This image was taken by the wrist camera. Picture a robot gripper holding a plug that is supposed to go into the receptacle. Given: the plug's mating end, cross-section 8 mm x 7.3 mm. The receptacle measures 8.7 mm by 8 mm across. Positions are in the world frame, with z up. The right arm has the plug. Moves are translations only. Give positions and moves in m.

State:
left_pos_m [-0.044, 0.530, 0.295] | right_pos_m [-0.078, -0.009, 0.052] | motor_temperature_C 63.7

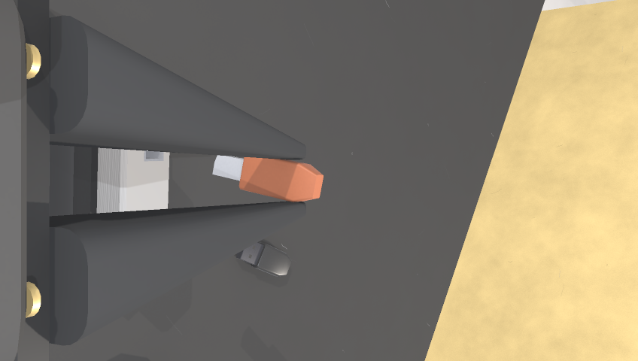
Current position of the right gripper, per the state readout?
[-0.078, -0.009, 0.052]

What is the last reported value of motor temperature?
63.7 C

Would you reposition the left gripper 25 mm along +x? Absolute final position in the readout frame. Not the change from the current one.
[-0.019, 0.530, 0.295]
